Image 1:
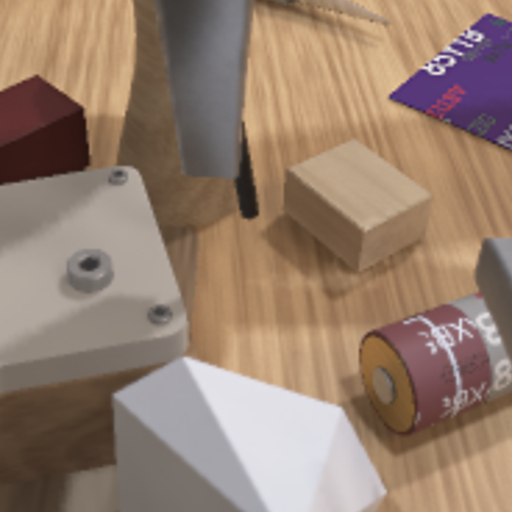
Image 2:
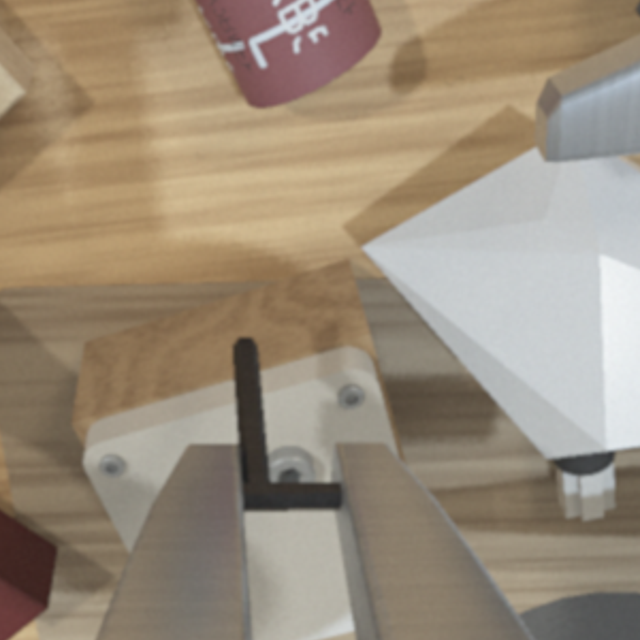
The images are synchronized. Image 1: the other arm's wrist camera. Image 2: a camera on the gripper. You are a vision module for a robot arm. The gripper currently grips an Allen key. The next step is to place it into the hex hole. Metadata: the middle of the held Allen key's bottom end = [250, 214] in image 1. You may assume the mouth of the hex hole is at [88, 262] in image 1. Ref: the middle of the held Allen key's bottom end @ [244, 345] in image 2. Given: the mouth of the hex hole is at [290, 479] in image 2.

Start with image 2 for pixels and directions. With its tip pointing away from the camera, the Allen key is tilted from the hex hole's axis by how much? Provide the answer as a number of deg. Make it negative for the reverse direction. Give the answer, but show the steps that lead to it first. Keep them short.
If it were straight, the Allen key would be seen about 30° from end-on
It's seen about 39° from end-on
Its tail end leans 39 - 30 = 9° further from the camera, so its tip points nearer to the camera
Answer: -9
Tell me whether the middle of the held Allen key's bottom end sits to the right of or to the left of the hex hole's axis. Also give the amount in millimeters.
5.3 mm left
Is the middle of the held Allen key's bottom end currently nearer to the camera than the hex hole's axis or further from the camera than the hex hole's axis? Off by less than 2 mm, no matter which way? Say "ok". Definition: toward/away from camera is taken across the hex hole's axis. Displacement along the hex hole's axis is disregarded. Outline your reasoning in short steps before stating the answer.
Image 2: tip at [244, 345], hex hole at [290, 479]
Image 1: tip at [250, 214], hex hole at [88, 262]
Let g be the gap along the axis, d the offset away from image 2's camera, and s the offset to the right in image 2
s ≈ -5.3 mm
In image 2 it looks -22.8 mm out along the axis: 0.61 g + 0.79 d + 0.02 s = -22.8
In image 1 it looks 34.9 mm across the axis (right is positive): -0.99 d - 0.13 s = 34.9
Solving: g = 7.6 mm, d = -34.6 mm
Answer: Nearer
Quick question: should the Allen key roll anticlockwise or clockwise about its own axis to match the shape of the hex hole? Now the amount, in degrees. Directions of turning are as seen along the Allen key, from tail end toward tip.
Unclear from this view: somewhere between 4° anticlockwise and 33° anticlockwise. I'd look again from closer, or from another side.
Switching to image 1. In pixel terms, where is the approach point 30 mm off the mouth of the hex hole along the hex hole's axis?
[74, 149]
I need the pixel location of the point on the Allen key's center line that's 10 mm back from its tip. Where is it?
[243, 177]
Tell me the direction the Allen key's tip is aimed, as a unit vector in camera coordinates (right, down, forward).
[0.20, 0.71, 0.68]
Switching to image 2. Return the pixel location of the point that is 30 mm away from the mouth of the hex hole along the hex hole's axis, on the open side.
[304, 587]
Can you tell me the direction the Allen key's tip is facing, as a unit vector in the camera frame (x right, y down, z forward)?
[-0.04, -0.73, 0.68]
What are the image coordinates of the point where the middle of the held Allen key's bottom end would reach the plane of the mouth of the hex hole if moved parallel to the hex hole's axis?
[243, 323]
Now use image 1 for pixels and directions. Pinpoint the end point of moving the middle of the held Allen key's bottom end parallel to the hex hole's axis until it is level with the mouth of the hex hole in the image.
[249, 239]
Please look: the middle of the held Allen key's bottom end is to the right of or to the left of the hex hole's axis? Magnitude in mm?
34.6 mm right
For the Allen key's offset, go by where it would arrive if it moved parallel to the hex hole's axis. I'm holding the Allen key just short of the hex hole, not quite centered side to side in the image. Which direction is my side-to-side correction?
Leftward.
